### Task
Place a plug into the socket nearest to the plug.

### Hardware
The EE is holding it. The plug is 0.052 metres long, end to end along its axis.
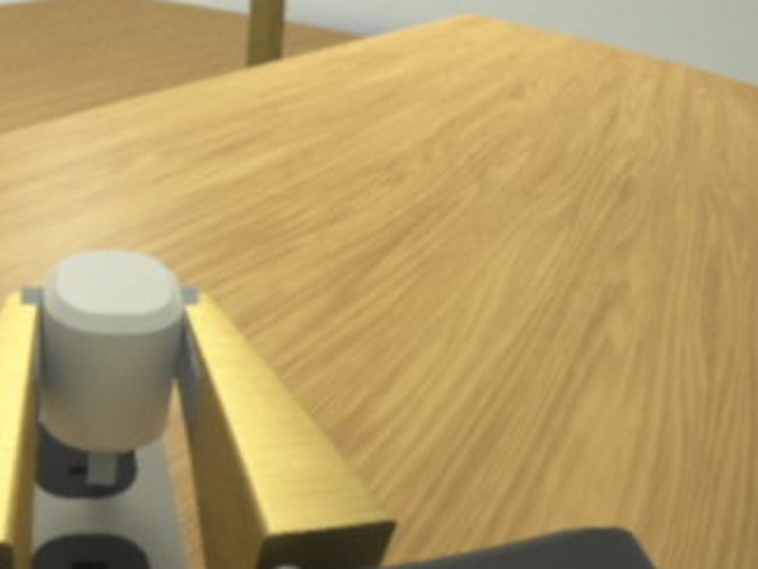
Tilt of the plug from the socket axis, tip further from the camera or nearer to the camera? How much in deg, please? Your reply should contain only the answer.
Nearer, 1°
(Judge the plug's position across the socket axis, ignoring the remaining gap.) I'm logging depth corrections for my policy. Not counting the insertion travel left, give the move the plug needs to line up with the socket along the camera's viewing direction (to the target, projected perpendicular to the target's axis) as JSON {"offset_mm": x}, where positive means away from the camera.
{"offset_mm": 6.0}
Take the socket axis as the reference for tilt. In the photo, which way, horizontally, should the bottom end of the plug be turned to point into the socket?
Right
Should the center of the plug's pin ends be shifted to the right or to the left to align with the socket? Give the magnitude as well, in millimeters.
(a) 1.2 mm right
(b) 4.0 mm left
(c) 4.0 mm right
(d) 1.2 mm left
b
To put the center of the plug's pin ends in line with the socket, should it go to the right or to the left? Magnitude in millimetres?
Left, 4.0 mm
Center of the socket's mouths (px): (83, 453)
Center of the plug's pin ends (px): (100, 464)
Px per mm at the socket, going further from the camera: 2.7
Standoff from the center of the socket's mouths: 1.8 mm
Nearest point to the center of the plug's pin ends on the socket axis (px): (83, 448)
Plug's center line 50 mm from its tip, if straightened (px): (104, 290)
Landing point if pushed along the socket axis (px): (99, 469)
